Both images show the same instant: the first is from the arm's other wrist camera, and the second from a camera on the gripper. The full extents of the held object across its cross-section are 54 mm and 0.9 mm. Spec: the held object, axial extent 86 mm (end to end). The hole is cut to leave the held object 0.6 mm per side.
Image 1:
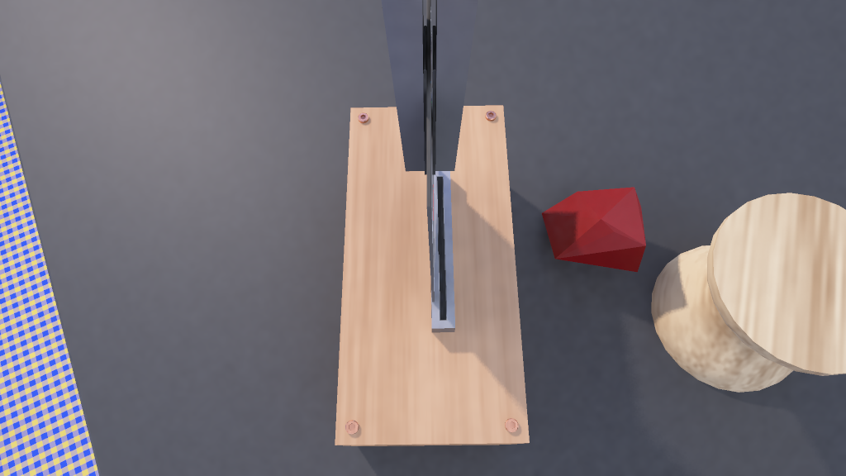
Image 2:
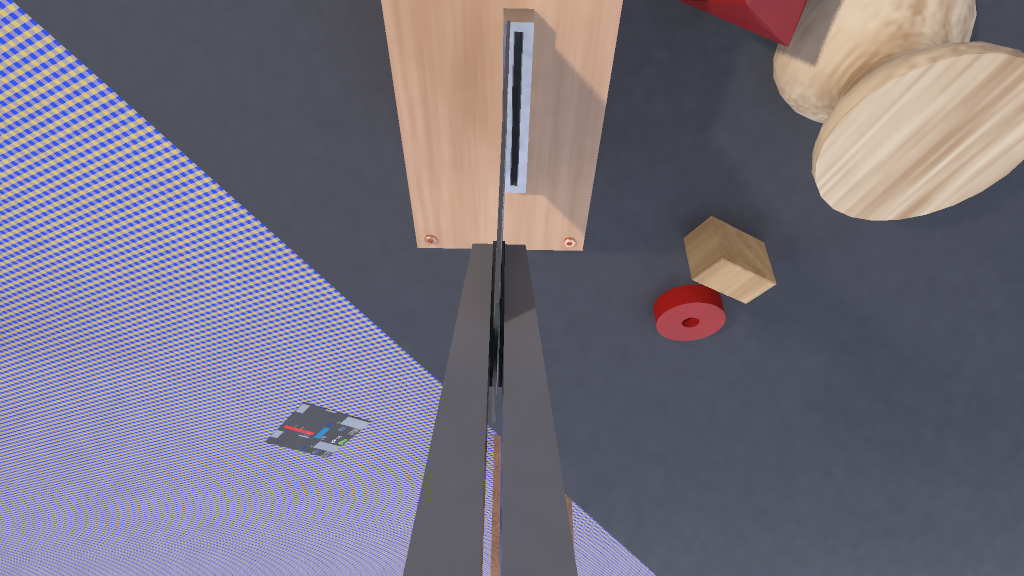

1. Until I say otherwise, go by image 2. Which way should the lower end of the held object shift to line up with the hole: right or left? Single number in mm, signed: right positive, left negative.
3
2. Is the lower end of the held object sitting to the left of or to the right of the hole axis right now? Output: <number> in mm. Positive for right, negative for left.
-3
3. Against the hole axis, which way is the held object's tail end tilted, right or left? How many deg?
0.8° left
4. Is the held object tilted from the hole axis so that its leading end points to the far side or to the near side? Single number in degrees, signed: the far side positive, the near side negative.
-2.5
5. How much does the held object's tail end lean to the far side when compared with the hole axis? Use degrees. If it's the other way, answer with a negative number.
2.5
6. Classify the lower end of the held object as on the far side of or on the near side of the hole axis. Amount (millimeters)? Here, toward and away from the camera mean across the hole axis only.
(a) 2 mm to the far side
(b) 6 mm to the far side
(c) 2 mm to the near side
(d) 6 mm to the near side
d
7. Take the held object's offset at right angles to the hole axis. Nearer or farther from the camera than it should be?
nearer
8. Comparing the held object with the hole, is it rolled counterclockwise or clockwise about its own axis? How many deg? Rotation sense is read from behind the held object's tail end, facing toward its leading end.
0.7° clockwise
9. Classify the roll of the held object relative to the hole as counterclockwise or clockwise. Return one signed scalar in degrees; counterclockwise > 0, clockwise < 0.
-0.7
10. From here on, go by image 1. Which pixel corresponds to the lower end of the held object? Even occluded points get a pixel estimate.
[433, 228]
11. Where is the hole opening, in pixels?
[441, 244]
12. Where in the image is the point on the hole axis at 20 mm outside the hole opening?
[442, 222]
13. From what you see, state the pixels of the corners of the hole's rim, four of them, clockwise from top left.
[437, 177], [442, 176], [446, 318], [440, 318]
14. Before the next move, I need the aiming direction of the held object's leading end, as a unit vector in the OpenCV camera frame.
[0.03, 0.33, 0.94]
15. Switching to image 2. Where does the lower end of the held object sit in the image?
[506, 105]
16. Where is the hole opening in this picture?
[515, 118]
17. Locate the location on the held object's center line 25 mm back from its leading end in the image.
[503, 167]
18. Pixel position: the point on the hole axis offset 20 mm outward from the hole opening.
[515, 164]
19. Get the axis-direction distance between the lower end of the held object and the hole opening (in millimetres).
1
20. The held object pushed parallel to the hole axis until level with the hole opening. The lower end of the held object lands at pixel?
[506, 102]
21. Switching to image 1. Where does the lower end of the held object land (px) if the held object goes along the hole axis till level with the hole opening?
[433, 230]
